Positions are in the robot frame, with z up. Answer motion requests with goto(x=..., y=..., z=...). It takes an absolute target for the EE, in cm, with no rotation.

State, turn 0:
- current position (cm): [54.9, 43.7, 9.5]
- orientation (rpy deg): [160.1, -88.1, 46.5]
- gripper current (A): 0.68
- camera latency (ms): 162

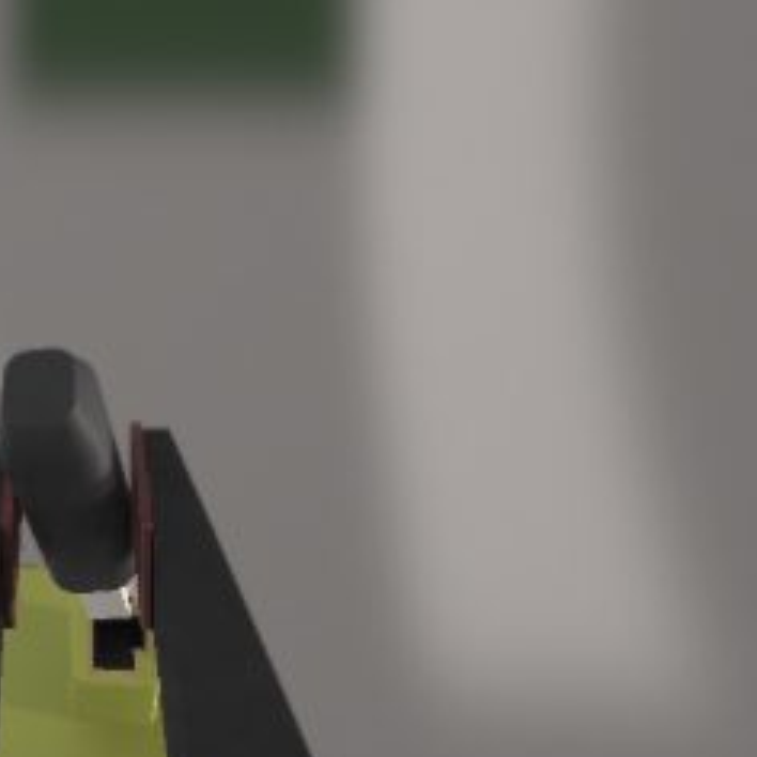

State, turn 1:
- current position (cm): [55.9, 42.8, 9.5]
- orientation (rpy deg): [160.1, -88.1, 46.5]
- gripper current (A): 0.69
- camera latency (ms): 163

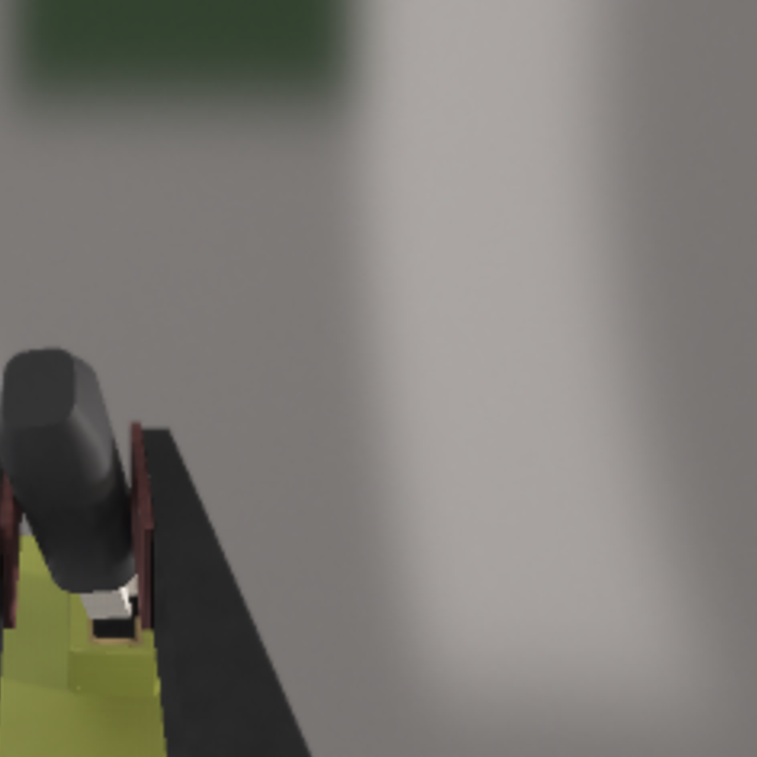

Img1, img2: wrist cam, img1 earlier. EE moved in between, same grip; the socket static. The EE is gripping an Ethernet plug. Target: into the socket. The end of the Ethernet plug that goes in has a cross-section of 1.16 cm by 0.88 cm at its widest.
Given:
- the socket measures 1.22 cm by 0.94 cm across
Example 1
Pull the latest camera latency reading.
163 ms

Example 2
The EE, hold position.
goto(x=55.9, y=42.8, z=9.5)

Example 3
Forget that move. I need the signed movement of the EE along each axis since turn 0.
[1.0, -0.9, 0.0]
